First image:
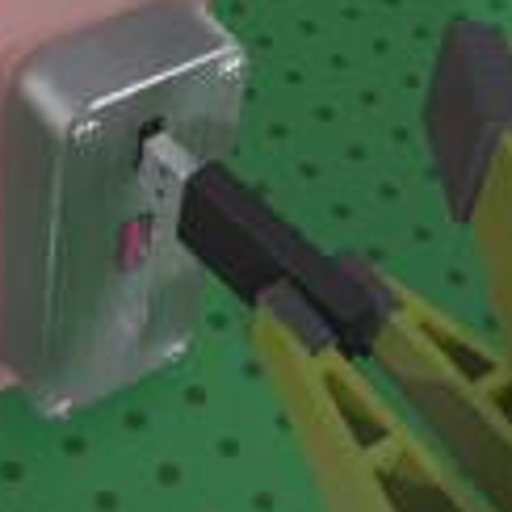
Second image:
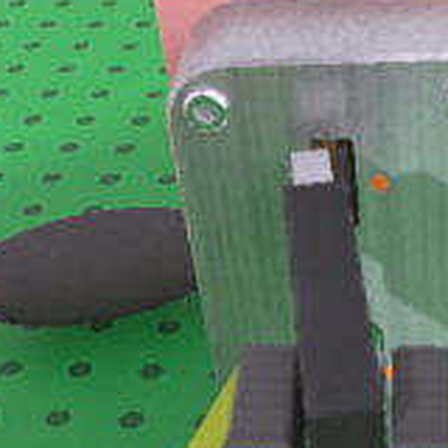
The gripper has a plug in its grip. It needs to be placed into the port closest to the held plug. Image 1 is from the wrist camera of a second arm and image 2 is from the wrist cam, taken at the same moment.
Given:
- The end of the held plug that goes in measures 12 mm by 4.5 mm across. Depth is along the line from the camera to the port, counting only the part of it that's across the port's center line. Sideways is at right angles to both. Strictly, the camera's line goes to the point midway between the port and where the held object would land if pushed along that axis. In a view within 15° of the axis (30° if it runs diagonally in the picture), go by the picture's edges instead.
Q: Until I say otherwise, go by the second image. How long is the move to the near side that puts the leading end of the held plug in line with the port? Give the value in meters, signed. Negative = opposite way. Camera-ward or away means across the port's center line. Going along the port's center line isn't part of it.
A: -0.0007
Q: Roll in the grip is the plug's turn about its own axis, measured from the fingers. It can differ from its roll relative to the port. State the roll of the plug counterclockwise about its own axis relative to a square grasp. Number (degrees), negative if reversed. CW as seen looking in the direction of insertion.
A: 3
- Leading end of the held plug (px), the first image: (149, 157)
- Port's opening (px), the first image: (148, 142)
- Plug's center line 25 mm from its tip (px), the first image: (244, 244)
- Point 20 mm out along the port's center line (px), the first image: (211, 215)
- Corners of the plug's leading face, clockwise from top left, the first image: (143, 141), (162, 130), (155, 173), (137, 184)
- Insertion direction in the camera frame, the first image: [-0.52, -0.63, 0.58]
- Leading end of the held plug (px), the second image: (313, 193)
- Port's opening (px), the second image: (336, 184)
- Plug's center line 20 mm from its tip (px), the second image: (326, 288)
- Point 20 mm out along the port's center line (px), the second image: (328, 276)
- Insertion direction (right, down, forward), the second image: [-0.01, -0.66, 0.75]
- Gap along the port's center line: 0.0040 m
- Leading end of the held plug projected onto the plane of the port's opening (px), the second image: (315, 176)
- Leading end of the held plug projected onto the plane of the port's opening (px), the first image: (137, 143)
